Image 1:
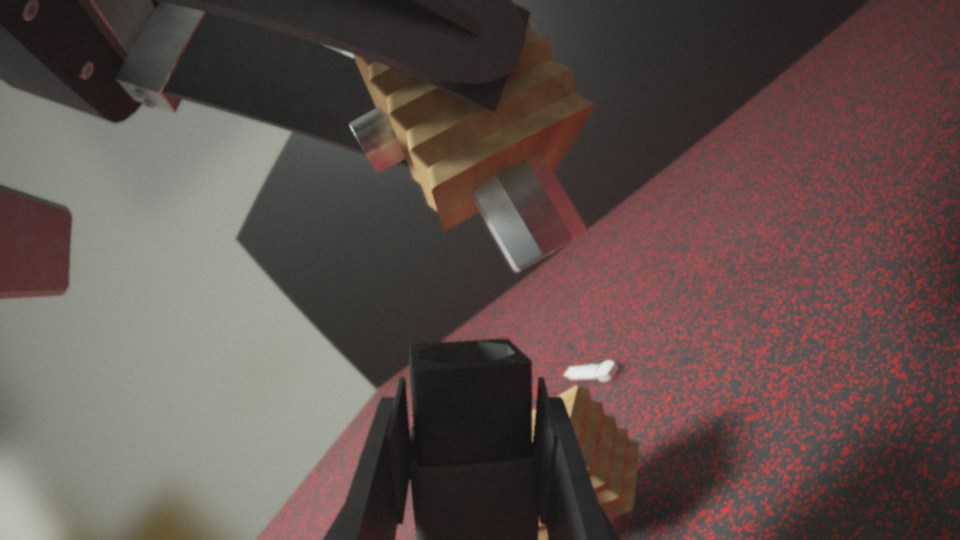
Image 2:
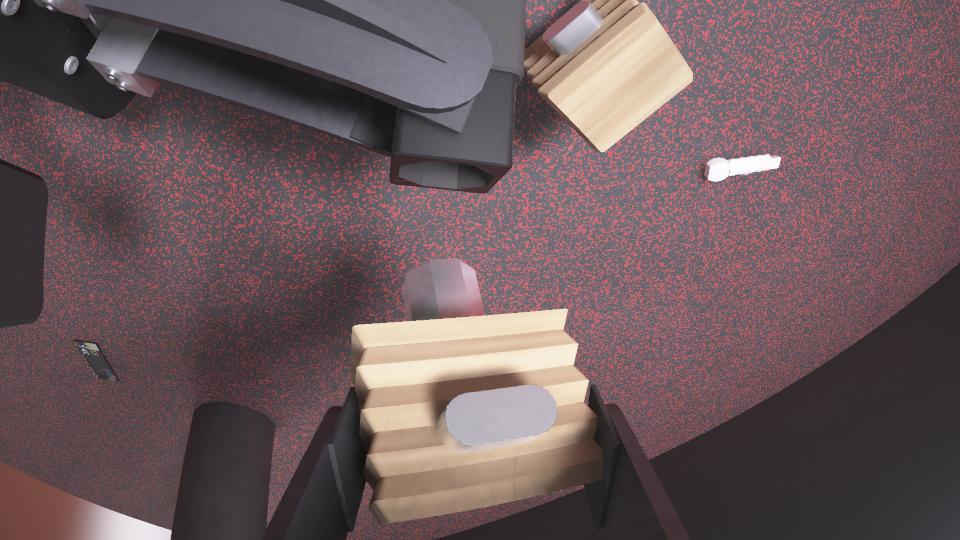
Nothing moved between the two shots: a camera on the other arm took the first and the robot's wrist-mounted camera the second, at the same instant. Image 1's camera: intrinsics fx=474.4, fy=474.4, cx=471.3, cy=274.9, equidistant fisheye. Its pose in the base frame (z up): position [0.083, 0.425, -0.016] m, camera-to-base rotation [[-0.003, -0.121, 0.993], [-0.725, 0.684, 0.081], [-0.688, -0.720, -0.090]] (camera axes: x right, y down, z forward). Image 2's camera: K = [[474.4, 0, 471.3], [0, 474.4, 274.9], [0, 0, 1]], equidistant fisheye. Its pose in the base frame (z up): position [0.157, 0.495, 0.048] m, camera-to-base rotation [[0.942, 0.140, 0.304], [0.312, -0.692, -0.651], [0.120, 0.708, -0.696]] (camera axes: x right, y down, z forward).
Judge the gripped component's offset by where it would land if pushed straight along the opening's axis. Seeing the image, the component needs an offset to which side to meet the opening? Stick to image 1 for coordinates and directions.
The left
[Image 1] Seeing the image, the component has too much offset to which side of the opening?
The right
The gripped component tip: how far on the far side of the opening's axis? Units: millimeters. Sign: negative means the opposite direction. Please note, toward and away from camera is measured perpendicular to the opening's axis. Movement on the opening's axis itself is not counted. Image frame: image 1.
6
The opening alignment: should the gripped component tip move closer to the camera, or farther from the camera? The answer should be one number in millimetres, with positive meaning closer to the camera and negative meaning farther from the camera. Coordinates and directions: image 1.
6
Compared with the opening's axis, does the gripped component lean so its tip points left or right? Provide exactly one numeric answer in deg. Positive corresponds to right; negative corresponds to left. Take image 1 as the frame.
28
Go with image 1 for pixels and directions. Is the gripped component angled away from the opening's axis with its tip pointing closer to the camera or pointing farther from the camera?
Closer
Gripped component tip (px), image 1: (551, 252)
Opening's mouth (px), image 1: (465, 351)
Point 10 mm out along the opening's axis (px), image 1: (463, 304)
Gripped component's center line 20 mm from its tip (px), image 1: (504, 173)
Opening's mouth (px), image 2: (445, 176)
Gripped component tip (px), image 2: (437, 276)
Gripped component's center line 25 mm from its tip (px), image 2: (456, 373)
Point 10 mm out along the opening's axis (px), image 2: (441, 223)
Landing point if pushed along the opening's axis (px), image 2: (443, 197)
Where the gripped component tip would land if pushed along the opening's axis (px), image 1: (552, 343)
